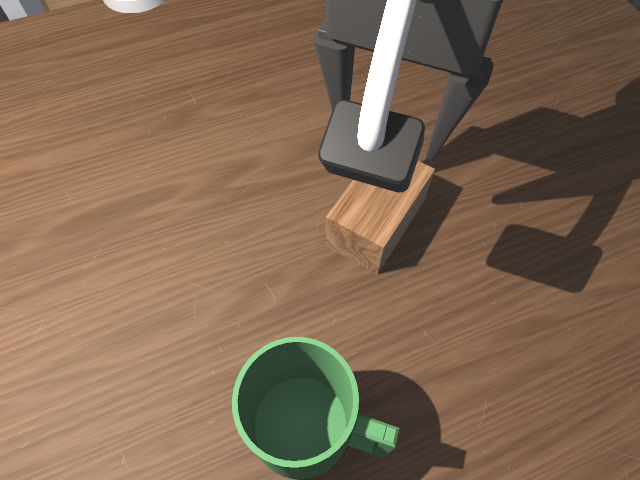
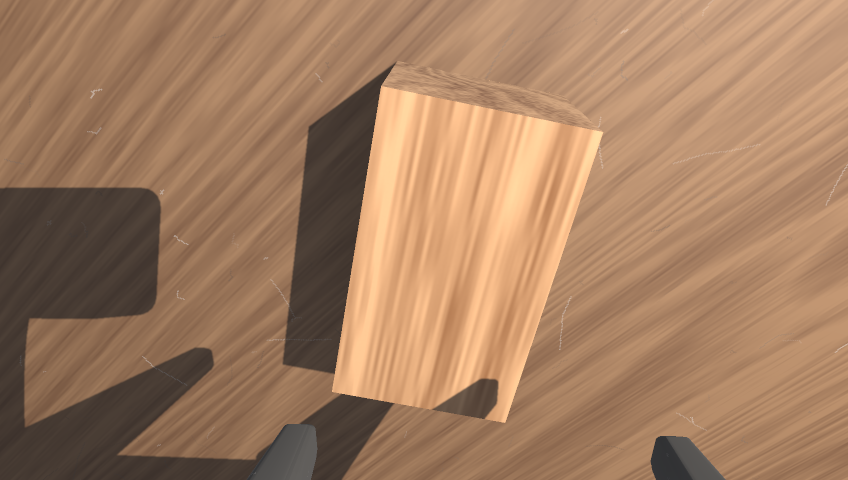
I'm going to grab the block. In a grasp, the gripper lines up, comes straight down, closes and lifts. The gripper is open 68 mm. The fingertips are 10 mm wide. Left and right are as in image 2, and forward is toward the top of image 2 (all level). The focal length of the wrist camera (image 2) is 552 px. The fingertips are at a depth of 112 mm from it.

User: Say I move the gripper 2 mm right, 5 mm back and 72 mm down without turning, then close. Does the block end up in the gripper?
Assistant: No

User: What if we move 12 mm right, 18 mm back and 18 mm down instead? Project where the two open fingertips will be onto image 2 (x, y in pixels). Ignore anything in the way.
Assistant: (385, 443) and (664, 452)

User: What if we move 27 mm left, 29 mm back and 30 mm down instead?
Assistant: (249, 435) and (495, 444)

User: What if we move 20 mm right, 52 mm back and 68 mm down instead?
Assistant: (425, 411) and (619, 417)

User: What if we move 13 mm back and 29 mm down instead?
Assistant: (343, 396) and (606, 404)
